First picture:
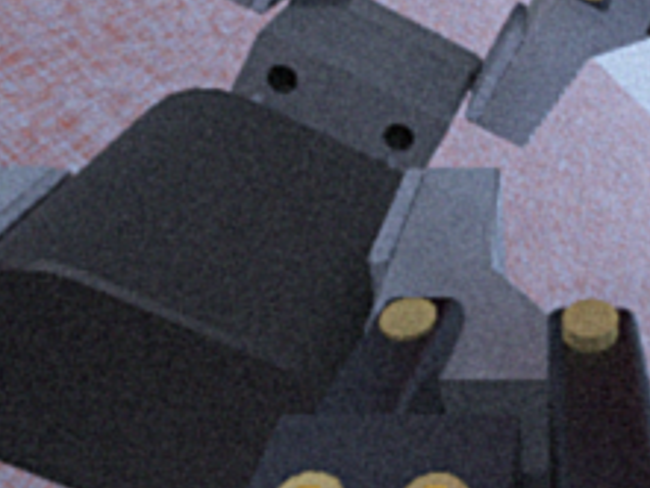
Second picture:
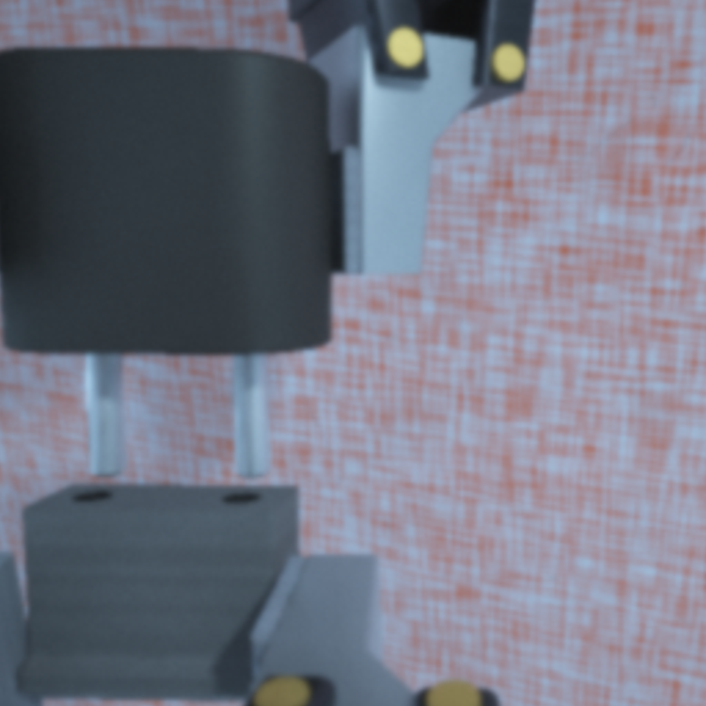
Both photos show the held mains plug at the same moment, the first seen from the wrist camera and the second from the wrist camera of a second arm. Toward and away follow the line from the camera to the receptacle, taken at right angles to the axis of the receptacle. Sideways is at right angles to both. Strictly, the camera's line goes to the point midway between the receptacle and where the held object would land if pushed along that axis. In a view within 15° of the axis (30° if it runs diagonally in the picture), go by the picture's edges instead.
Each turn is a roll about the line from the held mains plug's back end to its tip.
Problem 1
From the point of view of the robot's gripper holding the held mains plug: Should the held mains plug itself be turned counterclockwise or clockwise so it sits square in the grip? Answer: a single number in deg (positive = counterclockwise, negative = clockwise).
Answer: 29
